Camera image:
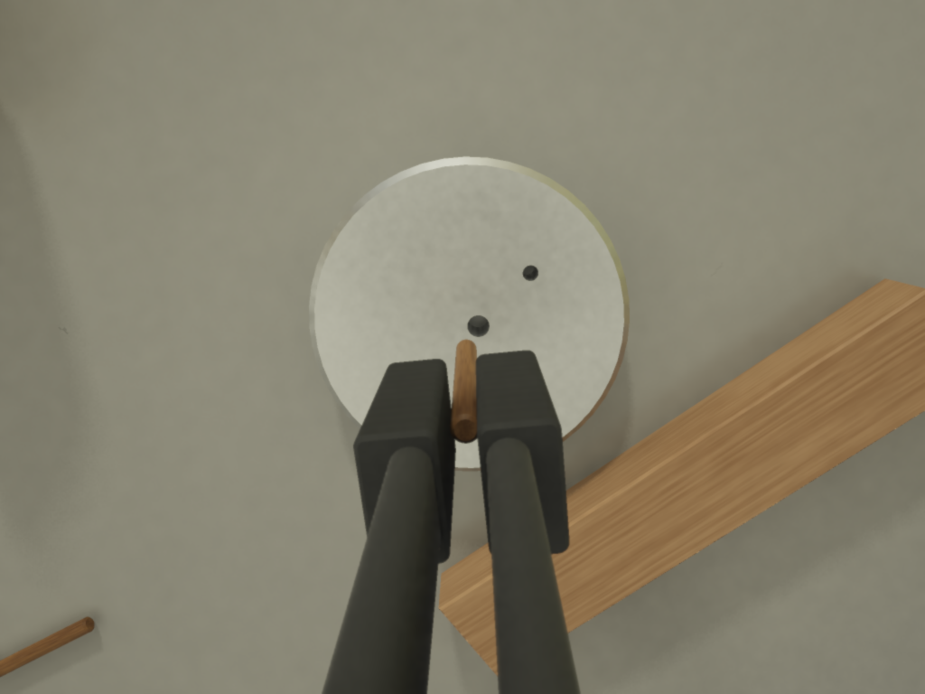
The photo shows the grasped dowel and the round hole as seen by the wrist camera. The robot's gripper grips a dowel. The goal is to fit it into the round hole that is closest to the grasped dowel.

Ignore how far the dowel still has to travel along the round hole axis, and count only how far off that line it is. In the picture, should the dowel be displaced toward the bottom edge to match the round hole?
No
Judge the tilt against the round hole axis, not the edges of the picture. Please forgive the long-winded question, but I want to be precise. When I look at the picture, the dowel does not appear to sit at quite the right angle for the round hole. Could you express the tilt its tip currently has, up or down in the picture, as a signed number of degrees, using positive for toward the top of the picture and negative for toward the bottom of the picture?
-2°
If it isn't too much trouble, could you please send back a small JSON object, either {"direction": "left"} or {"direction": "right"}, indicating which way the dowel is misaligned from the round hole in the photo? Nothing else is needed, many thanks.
{"direction": "left"}
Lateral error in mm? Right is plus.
-2.6 mm
